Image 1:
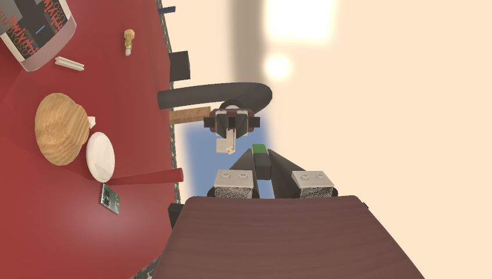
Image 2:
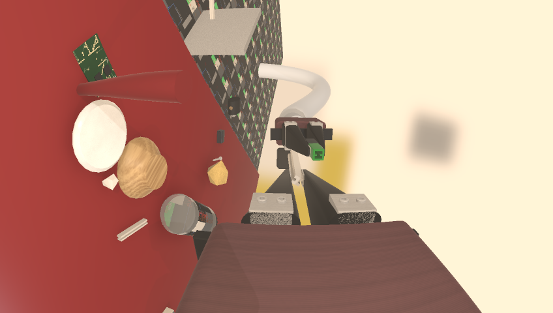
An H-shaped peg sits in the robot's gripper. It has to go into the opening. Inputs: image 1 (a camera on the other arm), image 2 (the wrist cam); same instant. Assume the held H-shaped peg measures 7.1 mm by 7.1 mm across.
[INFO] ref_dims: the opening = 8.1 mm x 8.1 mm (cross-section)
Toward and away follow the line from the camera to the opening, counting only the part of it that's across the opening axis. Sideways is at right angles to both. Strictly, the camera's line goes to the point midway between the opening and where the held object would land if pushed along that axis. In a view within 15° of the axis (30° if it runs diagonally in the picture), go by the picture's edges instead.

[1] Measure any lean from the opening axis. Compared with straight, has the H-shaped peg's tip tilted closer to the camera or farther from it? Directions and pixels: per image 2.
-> Closer to the camera.
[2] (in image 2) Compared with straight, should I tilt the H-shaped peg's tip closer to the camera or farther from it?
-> Farther from the camera.
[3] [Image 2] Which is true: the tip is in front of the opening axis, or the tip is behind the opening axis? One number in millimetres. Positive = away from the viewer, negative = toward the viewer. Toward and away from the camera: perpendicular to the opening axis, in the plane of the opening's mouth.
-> -16.5
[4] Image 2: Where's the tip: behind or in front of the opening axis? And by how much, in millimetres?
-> In front, 16.5 mm
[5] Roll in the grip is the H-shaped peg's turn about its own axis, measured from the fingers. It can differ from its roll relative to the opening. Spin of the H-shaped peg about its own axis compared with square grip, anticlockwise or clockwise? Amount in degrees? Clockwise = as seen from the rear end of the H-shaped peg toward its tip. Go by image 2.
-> Unclear from this view: somewhere between 42 deg clockwise and 8 deg clockwise. A closer look or another angle would help.
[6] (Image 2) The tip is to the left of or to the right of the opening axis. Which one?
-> Left
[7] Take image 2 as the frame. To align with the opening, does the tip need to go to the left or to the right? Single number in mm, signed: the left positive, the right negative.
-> -22.0
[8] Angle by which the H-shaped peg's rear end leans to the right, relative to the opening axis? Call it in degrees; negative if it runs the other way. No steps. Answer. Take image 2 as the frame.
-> -5
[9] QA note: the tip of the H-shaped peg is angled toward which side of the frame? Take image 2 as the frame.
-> Right
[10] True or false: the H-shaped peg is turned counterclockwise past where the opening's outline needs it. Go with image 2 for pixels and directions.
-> False
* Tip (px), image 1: (230, 150)
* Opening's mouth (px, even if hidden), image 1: (258, 149)
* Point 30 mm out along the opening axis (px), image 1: (256, 141)
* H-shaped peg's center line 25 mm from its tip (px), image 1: (230, 141)
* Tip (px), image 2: (292, 153)
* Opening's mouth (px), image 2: (318, 155)
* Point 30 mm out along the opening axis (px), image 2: (326, 164)
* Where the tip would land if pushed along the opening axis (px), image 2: (292, 153)
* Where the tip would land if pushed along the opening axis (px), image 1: (230, 151)
